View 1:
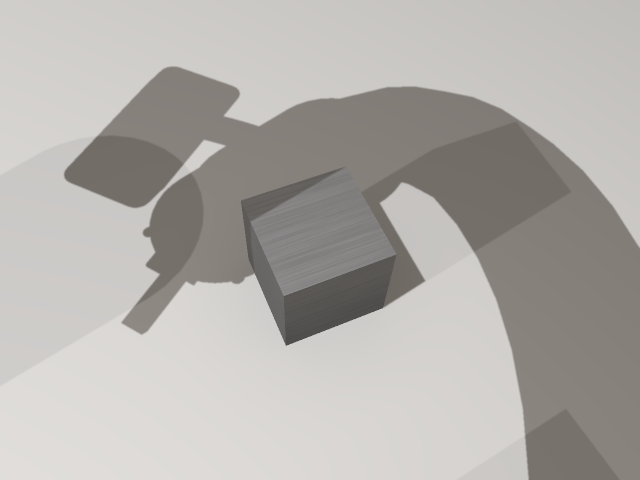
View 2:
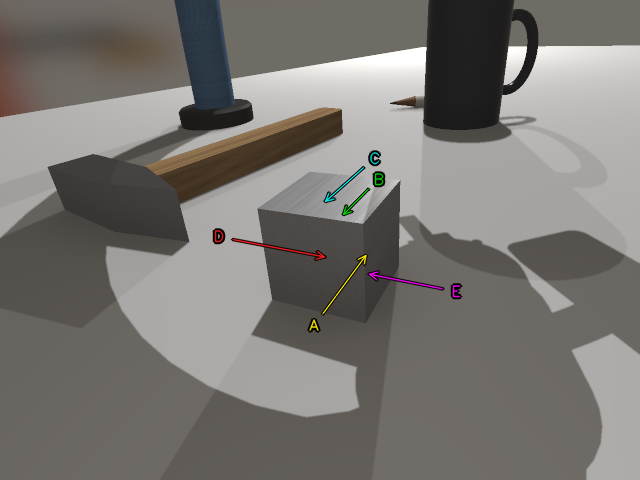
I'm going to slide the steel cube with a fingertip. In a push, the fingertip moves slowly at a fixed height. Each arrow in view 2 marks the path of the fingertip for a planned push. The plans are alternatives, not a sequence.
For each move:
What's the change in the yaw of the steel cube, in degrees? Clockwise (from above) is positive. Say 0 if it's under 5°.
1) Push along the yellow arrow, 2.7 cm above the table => -26
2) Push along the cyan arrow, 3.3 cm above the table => -17
